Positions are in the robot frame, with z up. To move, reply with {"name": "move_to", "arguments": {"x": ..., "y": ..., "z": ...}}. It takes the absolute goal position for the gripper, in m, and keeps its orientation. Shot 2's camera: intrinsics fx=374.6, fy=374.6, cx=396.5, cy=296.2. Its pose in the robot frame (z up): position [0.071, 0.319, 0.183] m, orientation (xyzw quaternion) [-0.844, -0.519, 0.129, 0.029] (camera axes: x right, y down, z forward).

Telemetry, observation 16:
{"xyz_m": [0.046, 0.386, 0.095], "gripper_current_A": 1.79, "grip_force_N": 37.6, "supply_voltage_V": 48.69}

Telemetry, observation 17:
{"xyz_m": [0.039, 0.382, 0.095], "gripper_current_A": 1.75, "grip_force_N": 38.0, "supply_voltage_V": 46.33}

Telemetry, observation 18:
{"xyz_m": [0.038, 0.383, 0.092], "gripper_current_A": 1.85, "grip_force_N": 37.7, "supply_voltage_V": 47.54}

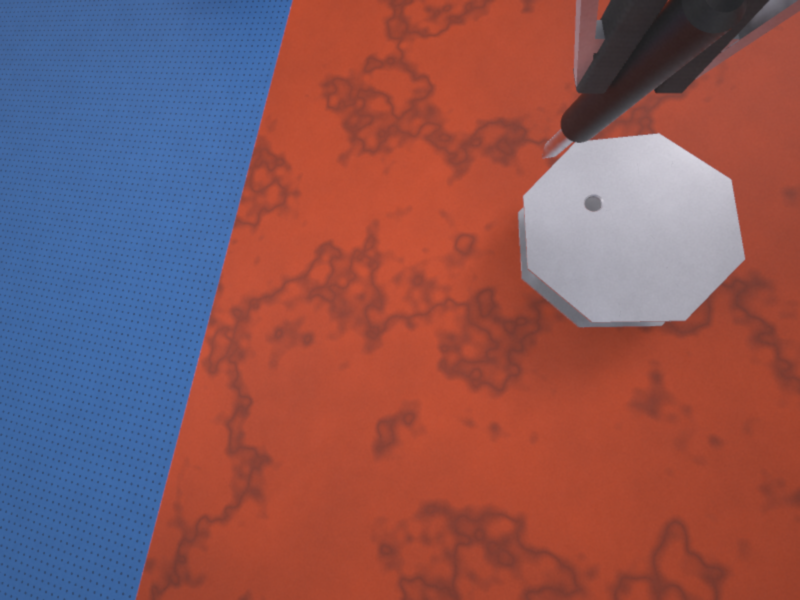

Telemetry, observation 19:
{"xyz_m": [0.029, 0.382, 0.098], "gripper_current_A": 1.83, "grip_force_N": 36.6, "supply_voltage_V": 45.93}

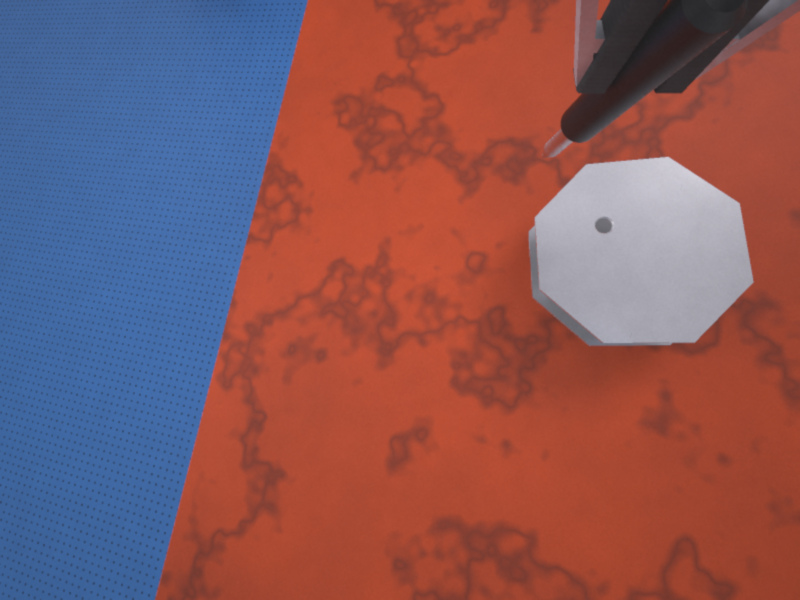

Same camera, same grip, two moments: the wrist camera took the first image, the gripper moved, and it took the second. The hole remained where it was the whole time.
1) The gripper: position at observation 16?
[0.046, 0.386, 0.095]
